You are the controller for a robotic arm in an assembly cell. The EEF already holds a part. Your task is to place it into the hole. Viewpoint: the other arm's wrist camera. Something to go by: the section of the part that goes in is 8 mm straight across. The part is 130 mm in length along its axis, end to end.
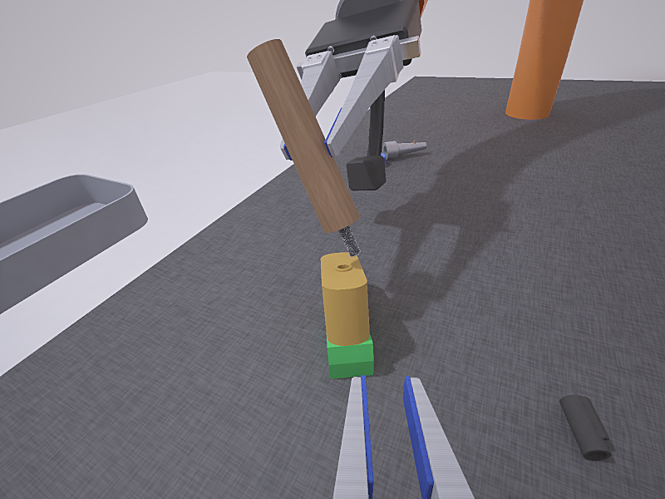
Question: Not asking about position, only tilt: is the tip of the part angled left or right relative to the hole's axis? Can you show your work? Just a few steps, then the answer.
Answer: Tip at (355, 254)
50 mm back along its center line: (324, 184)
If it were straight, that would be at (350, 177)
The difference has a component of 26.9 px left
At about 1.62 px/mm, that's 26.9 / 1.62 = 16.6 mm
Its rear end leans asin(16.6 / 50) = 19° that way, so its tip points right
Answer: Right
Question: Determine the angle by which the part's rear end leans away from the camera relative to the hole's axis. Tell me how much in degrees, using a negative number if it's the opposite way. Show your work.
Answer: If it were straight, the part would be seen about 73° from end-on
It's seen about 72° from end-on
Its rear end leans 73 - 72 = 1° towards the camera, so its tip points away from the camera
Answer: -1
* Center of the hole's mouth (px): (343, 266)
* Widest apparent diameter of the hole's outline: 13 px
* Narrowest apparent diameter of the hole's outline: 4 px
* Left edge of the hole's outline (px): (337, 267)
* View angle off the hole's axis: 71°
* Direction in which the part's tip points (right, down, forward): [0.41, 0.87, 0.28]
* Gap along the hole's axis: 8.2 mm
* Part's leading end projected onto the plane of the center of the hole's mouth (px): (356, 266)
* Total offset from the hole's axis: 8.5 mm
